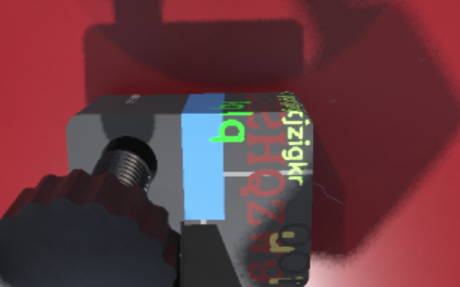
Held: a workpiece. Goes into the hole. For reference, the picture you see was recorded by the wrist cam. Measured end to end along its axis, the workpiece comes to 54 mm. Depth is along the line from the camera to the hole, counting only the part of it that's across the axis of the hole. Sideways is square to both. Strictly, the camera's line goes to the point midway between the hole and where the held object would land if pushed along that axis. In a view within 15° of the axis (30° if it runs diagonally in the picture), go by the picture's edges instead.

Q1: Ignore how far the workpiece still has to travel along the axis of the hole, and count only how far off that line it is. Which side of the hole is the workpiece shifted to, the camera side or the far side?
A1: The camera side, 2 mm.
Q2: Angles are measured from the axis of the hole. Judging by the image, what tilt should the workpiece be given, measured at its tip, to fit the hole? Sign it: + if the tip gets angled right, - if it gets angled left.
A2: 4.1°
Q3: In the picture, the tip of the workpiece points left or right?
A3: left
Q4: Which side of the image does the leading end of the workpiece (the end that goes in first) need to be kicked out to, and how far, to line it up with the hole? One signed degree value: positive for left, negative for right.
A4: -4.1°
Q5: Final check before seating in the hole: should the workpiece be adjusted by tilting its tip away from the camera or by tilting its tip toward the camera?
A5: It should be adjusted by tilting its tip 3.5° away from the camera.
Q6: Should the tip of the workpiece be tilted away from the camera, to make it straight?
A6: Yes
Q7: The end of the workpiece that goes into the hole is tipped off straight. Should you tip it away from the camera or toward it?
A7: away
